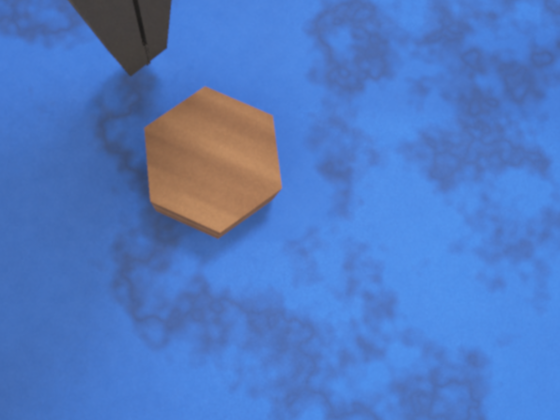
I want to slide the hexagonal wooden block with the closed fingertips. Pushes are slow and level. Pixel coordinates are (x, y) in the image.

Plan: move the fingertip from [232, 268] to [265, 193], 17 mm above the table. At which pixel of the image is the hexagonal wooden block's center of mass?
[211, 165]

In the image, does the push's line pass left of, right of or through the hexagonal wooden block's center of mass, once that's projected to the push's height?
Right of it

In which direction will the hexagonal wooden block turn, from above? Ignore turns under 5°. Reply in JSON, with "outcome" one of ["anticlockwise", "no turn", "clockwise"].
{"outcome": "anticlockwise"}
